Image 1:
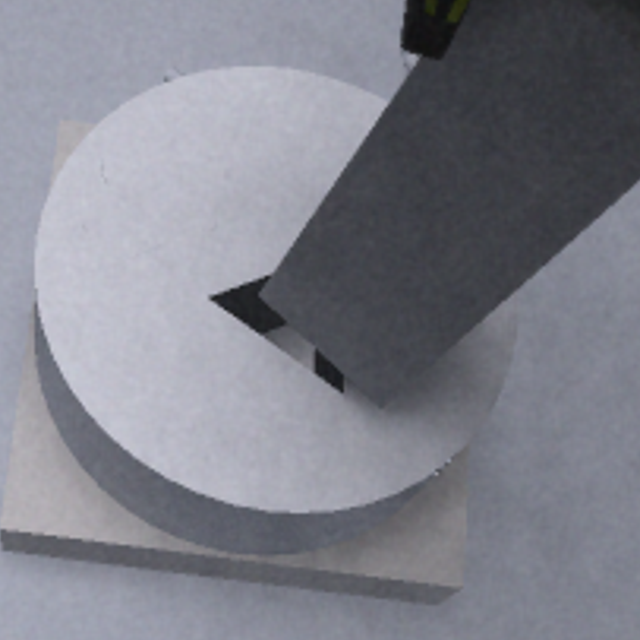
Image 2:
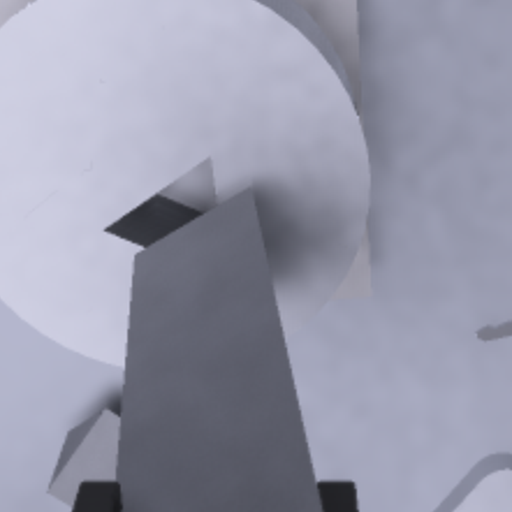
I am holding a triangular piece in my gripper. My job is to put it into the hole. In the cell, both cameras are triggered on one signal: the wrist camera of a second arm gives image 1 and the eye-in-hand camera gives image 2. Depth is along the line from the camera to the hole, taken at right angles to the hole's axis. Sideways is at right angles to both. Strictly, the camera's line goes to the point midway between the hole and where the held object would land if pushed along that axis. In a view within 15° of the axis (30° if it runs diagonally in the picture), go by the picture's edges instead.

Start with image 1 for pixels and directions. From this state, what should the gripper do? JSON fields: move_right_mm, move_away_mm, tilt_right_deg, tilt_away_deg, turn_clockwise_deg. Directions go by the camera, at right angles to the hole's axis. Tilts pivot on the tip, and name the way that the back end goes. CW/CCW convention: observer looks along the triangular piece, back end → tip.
{"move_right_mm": -12.0, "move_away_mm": 1.4, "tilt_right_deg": -6, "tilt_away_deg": -2, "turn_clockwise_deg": -5}
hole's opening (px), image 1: (301, 311)
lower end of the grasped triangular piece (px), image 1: (347, 321)
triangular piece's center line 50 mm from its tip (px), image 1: (421, 238)
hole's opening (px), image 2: (180, 224)
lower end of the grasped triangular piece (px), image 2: (213, 251)
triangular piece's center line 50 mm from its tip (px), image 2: (221, 331)
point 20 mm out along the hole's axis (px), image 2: (173, 250)
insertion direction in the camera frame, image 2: [0.00, -0.46, 0.89]
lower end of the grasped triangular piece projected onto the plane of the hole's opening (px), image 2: (215, 237)
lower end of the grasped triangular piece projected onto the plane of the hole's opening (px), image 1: (338, 336)

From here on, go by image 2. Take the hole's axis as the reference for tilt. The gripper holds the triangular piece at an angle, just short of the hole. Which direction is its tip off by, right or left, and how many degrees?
Left, 6 degrees

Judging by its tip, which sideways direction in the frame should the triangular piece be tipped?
Right
